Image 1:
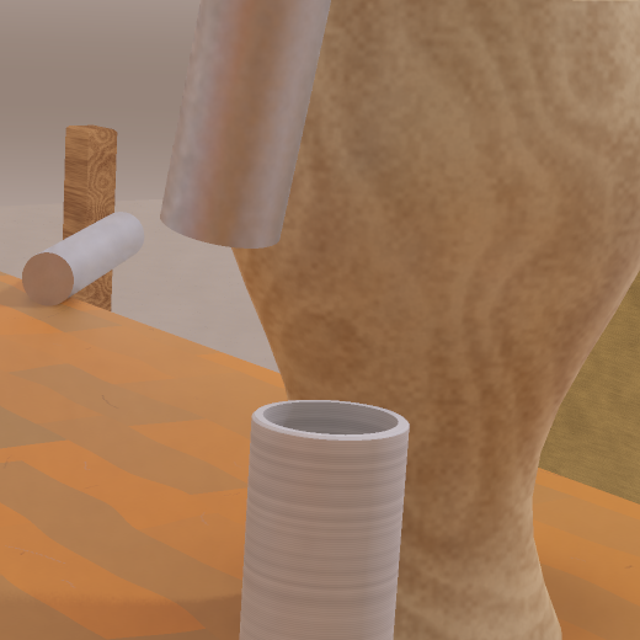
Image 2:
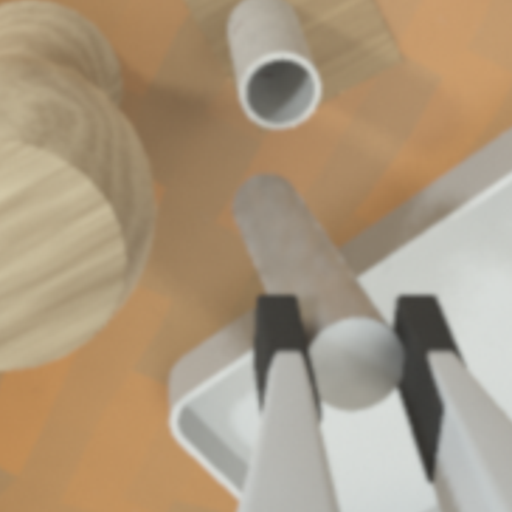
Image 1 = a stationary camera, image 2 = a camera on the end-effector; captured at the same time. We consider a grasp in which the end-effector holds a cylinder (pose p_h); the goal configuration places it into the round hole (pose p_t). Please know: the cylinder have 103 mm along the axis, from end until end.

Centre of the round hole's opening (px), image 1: (330, 417)
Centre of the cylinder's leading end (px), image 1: (219, 227)
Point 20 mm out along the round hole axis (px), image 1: (339, 276)
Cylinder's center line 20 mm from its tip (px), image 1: (246, 92)
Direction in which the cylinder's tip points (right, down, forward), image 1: [-0.16, 0.90, 0.40]
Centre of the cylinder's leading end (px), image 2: (265, 206)
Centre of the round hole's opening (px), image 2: (280, 91)
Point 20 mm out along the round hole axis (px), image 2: (288, 120)
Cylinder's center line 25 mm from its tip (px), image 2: (281, 234)
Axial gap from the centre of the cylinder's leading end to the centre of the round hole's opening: 23.8 mm
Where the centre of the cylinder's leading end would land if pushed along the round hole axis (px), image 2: (258, 167)
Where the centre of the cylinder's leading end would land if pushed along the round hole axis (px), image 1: (212, 386)
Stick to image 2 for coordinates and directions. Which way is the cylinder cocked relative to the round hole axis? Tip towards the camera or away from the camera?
Away
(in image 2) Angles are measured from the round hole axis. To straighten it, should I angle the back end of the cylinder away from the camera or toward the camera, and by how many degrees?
Away from the camera, 10.3 degrees
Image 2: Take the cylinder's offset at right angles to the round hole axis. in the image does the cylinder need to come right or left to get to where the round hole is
right
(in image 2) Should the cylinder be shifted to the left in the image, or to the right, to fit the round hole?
It should be shifted to the right.
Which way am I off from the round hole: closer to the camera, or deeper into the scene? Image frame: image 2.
Deeper into the scene.
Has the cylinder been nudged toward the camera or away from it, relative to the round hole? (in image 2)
Away from it
